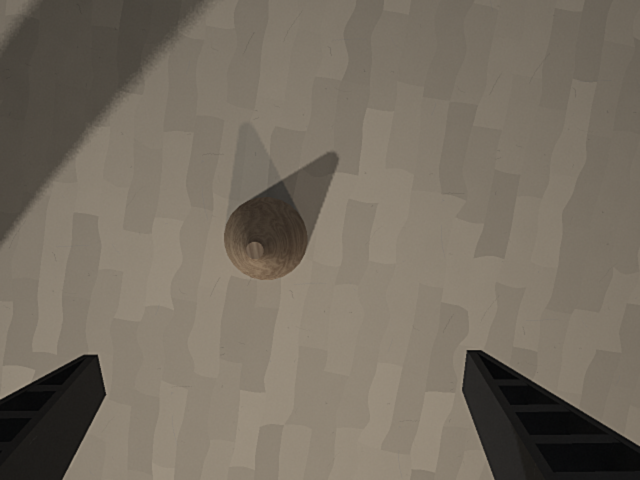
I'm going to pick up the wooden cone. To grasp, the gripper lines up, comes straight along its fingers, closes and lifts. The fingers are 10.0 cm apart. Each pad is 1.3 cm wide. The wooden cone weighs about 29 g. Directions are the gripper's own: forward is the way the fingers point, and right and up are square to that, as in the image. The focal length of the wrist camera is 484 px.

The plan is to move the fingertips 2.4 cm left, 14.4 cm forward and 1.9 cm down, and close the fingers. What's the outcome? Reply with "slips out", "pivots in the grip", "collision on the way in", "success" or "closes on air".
success

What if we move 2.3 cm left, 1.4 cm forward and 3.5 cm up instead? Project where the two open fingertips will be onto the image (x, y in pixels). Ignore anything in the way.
[16, 238] and [377, 234]
